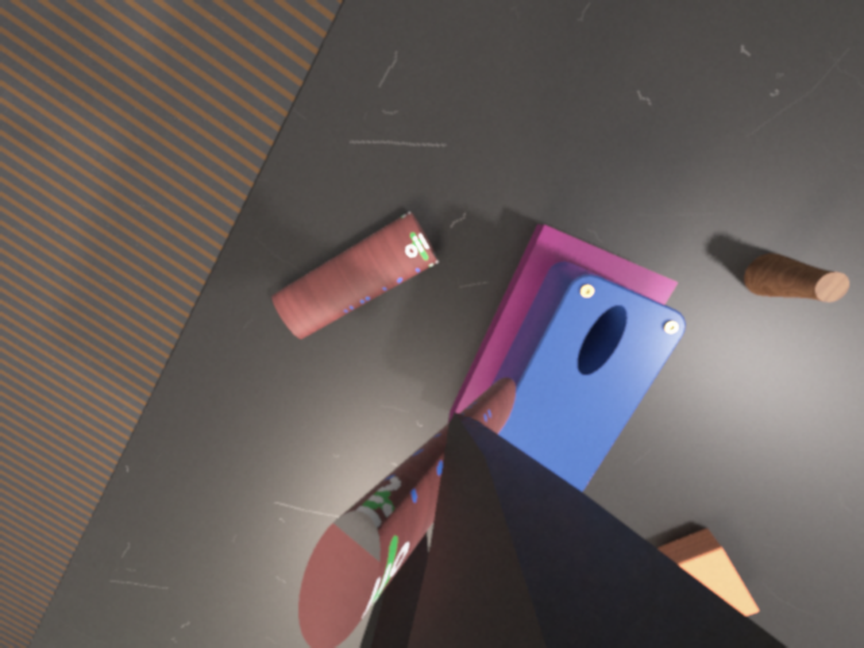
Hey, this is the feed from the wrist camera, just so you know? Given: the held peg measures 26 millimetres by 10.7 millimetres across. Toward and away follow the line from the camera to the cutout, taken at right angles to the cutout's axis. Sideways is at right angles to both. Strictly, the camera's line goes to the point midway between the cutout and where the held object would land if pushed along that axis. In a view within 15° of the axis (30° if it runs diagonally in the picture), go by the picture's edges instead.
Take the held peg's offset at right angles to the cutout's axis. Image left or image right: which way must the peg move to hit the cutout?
Image right
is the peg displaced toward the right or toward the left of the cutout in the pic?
toward the left
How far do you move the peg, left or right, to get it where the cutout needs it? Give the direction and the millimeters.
41.4 mm right
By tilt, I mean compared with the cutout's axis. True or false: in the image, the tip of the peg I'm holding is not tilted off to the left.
True
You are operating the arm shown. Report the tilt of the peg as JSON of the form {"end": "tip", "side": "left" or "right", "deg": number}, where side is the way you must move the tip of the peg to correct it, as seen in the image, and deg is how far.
{"end": "tip", "side": "left", "deg": 12}
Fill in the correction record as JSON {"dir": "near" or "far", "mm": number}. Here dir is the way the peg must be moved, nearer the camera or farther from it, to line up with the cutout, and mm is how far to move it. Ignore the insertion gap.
{"dir": "near", "mm": 5.4}
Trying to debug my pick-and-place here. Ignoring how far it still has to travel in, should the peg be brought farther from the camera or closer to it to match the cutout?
Closer
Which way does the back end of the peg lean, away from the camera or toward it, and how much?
Toward the camera, 16 degrees.
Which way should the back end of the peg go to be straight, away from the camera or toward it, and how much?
Away from the camera, 16 degrees.
